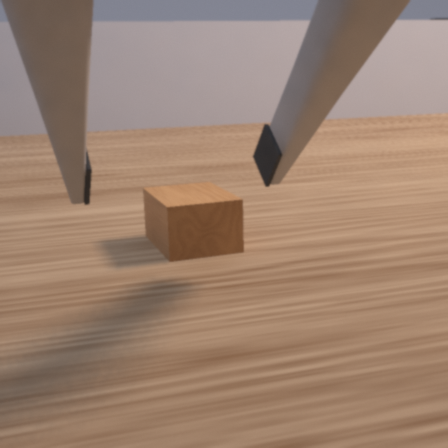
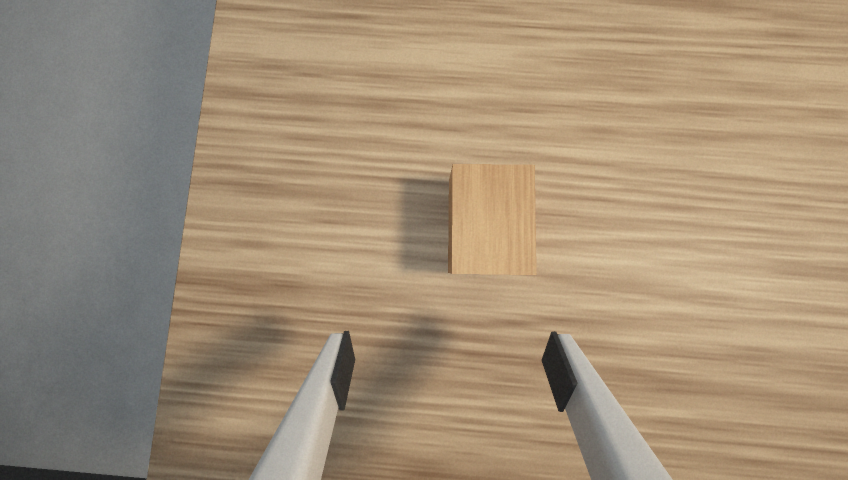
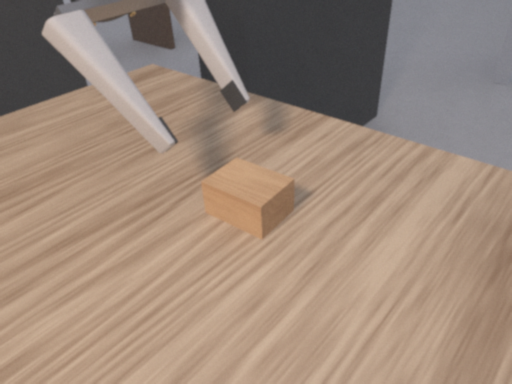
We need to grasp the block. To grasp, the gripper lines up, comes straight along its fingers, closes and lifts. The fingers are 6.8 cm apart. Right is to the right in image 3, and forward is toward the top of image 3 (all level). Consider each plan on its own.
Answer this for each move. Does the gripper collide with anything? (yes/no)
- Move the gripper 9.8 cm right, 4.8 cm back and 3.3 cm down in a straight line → yes
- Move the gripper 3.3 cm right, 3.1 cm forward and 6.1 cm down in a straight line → yes
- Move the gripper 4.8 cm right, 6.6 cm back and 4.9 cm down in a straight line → yes
